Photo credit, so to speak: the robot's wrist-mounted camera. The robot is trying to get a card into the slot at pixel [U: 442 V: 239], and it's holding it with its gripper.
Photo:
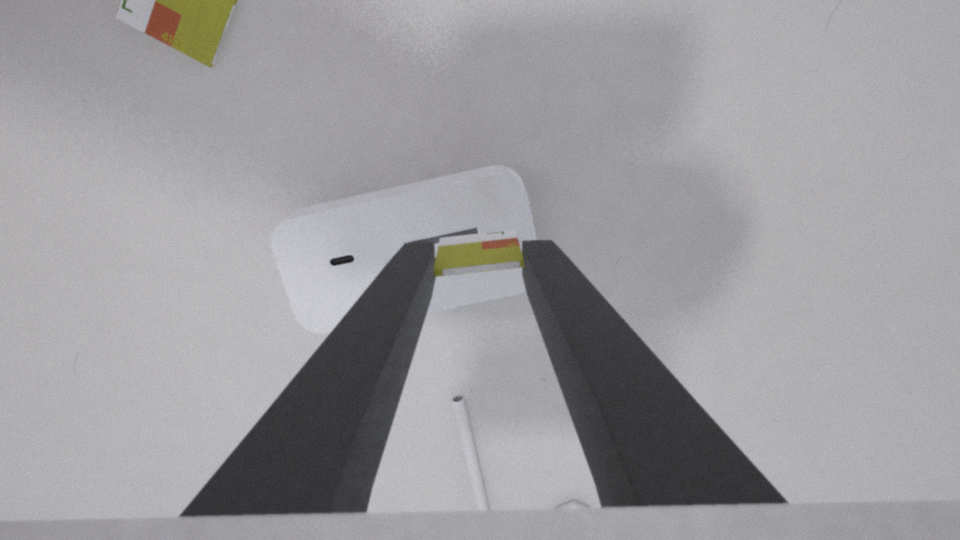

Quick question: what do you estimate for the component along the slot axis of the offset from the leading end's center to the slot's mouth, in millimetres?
11.6 mm

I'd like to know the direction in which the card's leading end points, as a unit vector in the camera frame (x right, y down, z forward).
[-0.01, -0.32, 0.95]

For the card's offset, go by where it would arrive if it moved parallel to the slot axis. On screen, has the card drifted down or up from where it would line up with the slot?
Up

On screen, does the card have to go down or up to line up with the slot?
Down

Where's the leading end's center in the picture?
[478, 236]

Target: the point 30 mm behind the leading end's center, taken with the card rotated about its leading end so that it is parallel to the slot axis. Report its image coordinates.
[478, 266]

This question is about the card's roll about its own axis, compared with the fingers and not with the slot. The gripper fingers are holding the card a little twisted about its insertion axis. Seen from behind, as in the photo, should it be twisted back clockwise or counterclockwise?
Clockwise

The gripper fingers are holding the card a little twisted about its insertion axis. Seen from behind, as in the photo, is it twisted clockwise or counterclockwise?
Counterclockwise

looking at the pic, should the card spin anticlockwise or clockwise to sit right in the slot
anticlockwise

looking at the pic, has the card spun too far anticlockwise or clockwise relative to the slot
clockwise

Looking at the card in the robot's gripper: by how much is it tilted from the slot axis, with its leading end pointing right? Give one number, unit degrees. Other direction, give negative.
0

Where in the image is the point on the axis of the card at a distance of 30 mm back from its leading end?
[478, 266]

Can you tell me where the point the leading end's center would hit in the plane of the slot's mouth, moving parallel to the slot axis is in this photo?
[477, 227]
